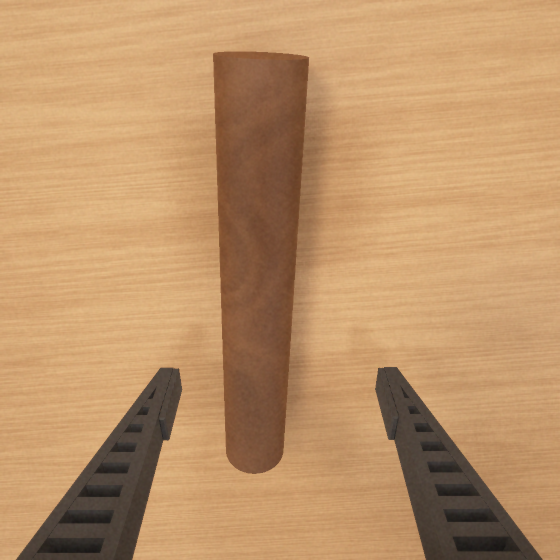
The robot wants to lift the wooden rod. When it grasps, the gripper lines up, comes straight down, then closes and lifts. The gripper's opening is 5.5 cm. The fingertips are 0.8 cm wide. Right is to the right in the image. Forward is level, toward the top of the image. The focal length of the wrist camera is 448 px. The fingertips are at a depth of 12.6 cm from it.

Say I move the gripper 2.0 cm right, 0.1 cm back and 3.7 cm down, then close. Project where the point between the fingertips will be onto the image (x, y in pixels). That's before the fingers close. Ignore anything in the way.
(335, 308)

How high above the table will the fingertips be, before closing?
1.9 cm

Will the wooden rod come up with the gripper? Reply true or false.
false
